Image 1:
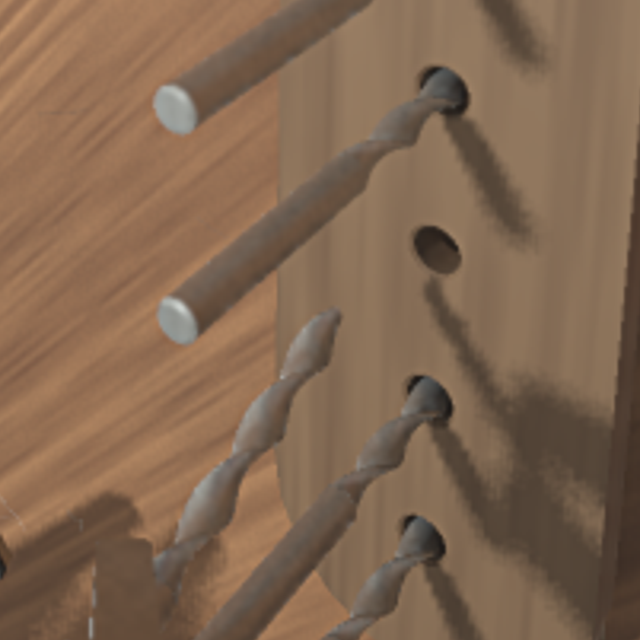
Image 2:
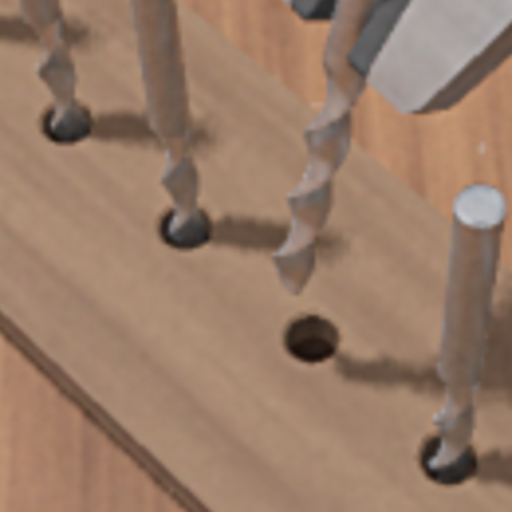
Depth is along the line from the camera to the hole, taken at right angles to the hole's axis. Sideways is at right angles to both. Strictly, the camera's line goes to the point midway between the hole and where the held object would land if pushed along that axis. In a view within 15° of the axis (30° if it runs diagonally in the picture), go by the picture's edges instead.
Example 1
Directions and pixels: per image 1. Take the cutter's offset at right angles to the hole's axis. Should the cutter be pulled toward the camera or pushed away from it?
pulled
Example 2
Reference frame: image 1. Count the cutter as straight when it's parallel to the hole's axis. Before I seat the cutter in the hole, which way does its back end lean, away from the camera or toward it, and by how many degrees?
Away from the camera, by 2 degrees.
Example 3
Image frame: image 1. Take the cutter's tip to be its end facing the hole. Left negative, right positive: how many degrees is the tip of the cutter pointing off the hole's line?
-9°
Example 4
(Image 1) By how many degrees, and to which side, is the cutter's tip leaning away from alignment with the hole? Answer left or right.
9 degrees, left
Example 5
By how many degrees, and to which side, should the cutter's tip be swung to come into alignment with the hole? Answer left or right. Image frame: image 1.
9 degrees, right
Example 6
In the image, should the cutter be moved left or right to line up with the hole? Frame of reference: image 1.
Right
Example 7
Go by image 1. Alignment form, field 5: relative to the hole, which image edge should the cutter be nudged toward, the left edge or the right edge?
Right edge
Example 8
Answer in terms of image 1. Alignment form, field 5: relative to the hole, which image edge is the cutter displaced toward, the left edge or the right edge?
Left edge
